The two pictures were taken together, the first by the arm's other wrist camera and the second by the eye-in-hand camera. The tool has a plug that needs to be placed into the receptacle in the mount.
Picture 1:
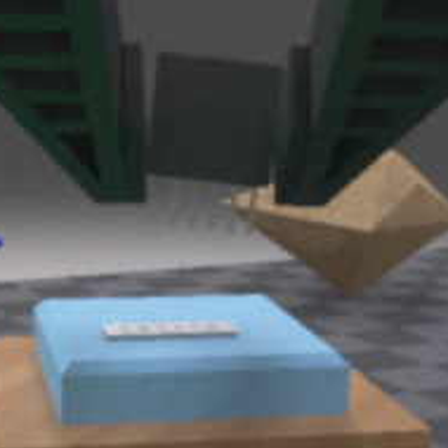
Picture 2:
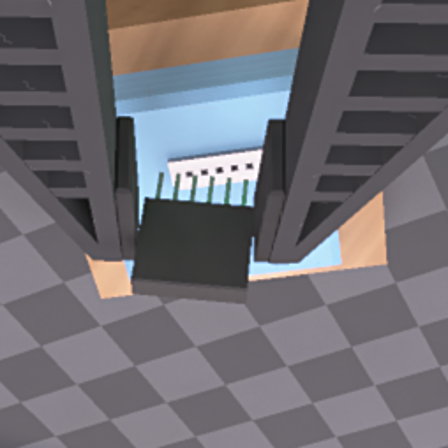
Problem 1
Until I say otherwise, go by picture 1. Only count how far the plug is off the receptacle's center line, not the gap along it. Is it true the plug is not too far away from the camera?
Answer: Yes
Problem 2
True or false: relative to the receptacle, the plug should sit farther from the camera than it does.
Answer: True
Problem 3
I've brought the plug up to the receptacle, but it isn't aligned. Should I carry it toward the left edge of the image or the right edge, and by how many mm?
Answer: The left edge, 4.2 mm
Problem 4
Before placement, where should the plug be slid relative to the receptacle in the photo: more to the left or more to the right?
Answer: It should be slid more to the left.
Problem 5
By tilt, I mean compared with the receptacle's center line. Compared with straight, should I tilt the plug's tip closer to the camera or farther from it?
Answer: Farther from the camera.
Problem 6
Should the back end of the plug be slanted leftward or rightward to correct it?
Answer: It should be slanted leftward.
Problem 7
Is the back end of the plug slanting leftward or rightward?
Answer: It slants rightward.
